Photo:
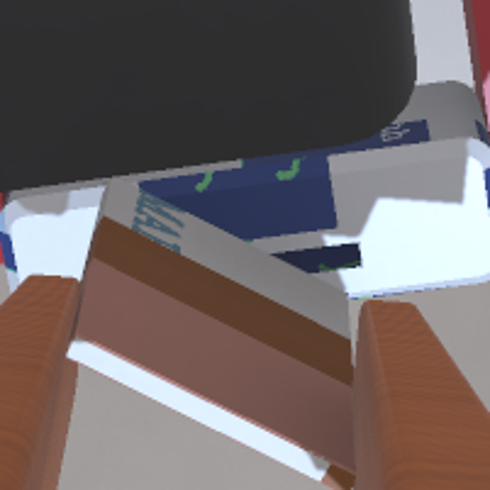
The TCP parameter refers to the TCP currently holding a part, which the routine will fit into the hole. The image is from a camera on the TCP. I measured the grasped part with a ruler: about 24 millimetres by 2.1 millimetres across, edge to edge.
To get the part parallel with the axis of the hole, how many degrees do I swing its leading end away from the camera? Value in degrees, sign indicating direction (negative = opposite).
-1

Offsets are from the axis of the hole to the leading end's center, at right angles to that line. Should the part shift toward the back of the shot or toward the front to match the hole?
Toward the back

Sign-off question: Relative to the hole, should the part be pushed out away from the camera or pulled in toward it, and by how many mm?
Out away from the camera, 2.9 mm

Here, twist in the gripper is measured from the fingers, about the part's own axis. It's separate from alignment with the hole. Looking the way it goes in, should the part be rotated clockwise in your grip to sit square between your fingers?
No

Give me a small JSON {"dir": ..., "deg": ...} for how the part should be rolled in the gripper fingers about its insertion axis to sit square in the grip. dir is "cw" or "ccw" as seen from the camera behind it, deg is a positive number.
{"dir": "ccw", "deg": 24}

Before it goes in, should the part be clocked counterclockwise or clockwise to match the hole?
counterclockwise

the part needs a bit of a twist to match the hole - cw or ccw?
ccw
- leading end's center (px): (225, 243)
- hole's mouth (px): (228, 272)
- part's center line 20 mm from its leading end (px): (217, 343)
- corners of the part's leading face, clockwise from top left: (113, 173), (347, 292), (336, 311), (102, 193)
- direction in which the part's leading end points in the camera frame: [0.01, -0.21, 0.98]
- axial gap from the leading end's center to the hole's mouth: 0.0003 m
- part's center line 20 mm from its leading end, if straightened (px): (217, 348)
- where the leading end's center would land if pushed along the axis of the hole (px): (225, 241)
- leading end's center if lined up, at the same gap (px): (228, 273)
